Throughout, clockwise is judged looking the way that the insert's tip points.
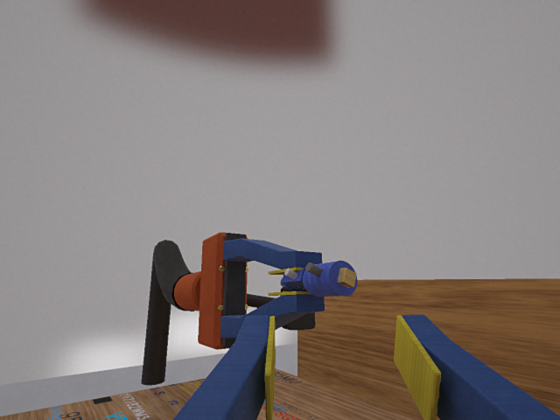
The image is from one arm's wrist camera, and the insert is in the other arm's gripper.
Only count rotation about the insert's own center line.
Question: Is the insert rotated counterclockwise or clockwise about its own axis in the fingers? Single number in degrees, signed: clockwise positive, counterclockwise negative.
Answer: -21
